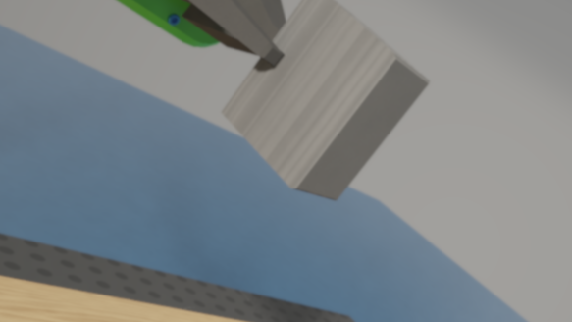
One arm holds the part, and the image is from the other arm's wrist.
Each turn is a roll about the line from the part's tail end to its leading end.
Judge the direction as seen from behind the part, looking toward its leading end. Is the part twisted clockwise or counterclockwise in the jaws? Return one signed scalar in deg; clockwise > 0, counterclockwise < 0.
5
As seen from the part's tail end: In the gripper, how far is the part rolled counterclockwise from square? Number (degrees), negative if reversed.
-5
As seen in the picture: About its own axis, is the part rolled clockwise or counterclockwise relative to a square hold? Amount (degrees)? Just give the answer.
counterclockwise, 5°
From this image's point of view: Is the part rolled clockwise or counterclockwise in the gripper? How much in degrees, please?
counterclockwise, 5°
